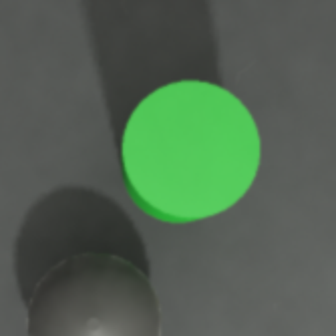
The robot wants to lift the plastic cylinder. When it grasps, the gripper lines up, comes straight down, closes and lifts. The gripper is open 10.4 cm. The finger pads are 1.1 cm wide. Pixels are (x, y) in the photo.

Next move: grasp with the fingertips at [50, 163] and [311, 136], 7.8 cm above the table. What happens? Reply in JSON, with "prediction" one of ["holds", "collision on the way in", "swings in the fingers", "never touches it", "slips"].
{"prediction": "holds"}
